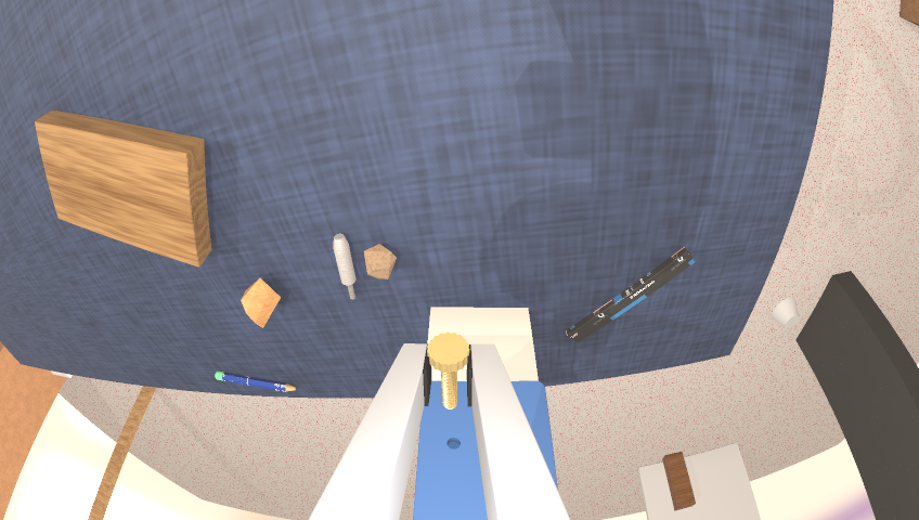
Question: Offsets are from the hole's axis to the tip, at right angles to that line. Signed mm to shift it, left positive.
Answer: -0.9 mm
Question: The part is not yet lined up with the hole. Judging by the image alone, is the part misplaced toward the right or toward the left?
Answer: Toward the left
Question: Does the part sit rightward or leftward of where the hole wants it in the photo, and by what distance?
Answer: Leftward, 0.9 mm
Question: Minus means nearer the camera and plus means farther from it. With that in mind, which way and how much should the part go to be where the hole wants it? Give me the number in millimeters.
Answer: +2.0 mm
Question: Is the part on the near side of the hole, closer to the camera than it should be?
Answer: Yes
